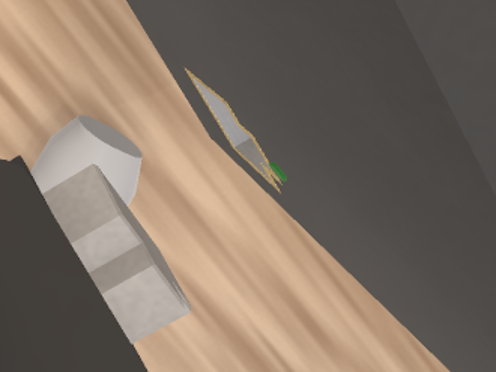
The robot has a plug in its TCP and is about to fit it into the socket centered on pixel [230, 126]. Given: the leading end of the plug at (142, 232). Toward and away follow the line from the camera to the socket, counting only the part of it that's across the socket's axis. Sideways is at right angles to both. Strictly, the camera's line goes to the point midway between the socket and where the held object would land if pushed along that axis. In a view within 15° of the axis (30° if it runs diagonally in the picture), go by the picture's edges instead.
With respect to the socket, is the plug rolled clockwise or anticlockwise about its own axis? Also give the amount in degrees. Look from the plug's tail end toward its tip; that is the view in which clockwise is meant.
Clockwise, 0.3°
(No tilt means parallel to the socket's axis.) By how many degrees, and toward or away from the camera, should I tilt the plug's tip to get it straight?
4.0 degrees, away from the camera.
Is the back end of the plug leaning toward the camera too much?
No
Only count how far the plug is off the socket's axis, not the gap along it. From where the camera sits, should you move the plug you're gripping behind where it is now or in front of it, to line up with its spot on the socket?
Behind
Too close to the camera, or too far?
Too close.
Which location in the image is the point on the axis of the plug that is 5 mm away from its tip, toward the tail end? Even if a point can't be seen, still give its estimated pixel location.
(94, 260)
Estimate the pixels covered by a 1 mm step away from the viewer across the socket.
1.5
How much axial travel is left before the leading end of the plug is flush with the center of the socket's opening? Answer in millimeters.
15.8 mm
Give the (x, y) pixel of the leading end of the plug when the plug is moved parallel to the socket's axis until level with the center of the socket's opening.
(300, 141)
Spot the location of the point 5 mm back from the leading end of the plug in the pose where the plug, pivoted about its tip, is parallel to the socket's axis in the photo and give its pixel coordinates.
(93, 260)
